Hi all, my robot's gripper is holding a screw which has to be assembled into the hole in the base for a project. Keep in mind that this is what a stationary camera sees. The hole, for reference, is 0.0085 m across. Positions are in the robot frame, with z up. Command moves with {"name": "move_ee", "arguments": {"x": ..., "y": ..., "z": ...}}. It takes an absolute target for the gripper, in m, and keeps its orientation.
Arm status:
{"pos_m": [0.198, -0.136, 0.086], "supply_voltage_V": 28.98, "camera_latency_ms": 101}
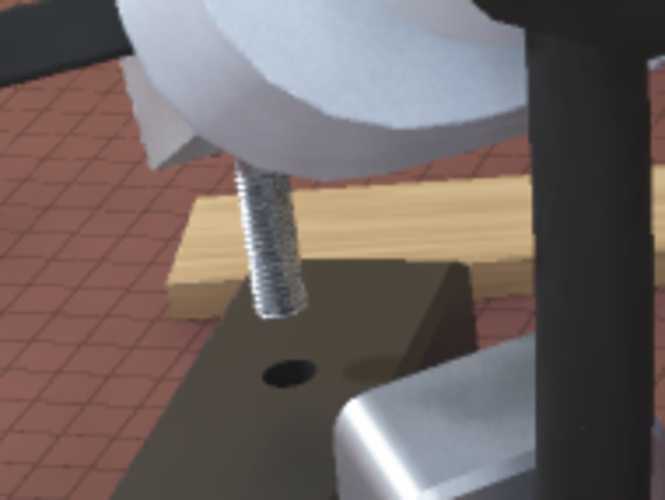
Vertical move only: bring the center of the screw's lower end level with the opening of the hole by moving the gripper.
{"name": "move_ee", "arguments": {"x": 0.198, "y": -0.136, "z": 0.074}}

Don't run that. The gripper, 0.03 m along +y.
{"name": "move_ee", "arguments": {"x": 0.198, "y": -0.106, "z": 0.086}}
